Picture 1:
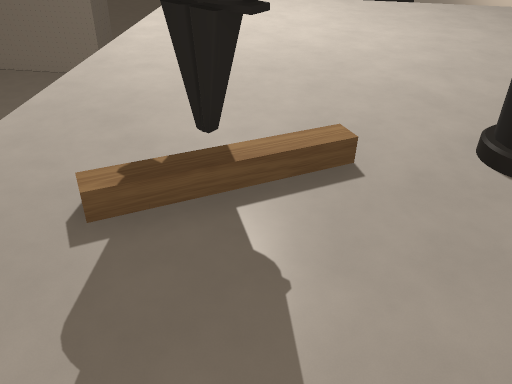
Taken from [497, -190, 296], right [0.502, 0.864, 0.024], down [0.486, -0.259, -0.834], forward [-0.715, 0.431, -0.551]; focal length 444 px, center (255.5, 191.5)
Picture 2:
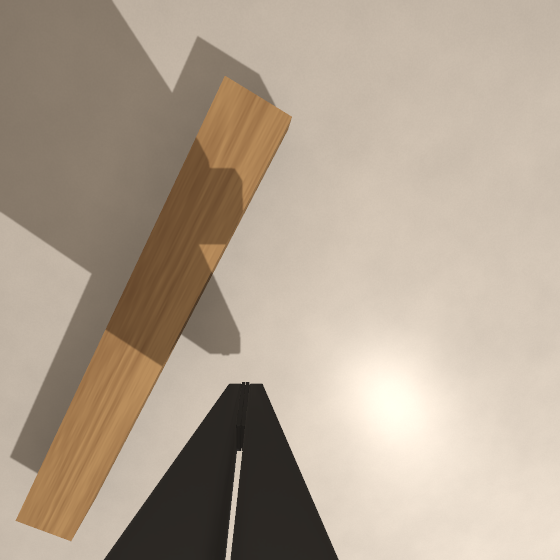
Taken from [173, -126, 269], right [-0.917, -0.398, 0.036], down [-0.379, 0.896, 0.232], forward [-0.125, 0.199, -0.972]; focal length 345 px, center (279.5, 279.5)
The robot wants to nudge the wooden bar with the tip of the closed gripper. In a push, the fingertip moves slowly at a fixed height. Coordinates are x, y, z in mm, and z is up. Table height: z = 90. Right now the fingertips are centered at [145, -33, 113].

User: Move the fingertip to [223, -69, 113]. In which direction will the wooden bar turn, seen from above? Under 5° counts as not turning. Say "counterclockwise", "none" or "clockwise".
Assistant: counterclockwise

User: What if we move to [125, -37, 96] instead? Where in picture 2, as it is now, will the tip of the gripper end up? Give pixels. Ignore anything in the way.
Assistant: [283, 382]
